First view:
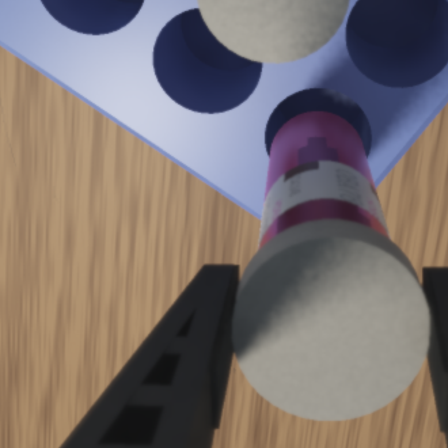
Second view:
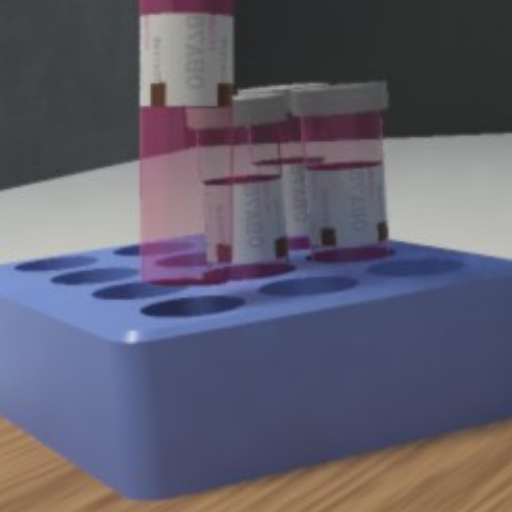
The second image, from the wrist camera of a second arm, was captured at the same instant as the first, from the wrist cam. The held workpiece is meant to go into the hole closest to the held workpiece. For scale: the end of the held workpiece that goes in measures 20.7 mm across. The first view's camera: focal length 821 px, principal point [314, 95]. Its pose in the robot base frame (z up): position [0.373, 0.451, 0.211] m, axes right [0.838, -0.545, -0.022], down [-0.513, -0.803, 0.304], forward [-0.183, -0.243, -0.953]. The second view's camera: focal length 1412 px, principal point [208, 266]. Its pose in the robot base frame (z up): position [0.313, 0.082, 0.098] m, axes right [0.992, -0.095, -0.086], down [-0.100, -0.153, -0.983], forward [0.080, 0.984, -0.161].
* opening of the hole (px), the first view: [318, 139]
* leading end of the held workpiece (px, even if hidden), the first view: [317, 156]
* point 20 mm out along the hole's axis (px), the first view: [316, 173]
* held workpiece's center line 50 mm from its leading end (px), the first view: [324, 240]
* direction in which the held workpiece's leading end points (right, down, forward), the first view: [-0.02, -0.20, 0.98]
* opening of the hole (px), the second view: [192, 306]
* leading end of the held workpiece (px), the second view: [186, 282]
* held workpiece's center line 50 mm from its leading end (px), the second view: [186, 60]
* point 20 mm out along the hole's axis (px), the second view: [185, 219]
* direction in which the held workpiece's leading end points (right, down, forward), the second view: [0.00, 1.00, 0.09]
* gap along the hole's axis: 6 mm
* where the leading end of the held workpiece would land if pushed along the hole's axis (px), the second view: [188, 307]
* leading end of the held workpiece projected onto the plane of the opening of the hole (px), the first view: [317, 146]
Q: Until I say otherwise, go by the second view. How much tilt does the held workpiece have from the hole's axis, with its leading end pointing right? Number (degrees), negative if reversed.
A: -5.1
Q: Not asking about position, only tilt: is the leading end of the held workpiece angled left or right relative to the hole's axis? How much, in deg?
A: left, 5.1°
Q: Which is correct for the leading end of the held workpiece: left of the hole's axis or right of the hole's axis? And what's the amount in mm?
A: left, 1 mm
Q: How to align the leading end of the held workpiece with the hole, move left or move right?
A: right
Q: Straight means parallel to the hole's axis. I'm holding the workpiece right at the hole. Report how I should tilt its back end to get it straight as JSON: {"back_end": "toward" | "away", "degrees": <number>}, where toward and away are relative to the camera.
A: {"back_end": "toward", "degrees": 4.2}
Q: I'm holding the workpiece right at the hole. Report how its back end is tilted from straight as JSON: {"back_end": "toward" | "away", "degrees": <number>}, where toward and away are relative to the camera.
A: {"back_end": "away", "degrees": 4.2}
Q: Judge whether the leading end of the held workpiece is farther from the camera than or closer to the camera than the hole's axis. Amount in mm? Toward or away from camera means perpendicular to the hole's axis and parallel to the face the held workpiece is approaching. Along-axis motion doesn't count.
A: closer, 1 mm
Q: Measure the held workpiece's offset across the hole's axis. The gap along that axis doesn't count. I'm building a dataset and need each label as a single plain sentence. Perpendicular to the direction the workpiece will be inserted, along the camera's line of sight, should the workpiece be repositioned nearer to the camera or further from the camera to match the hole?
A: It should be repositioned further from the camera.
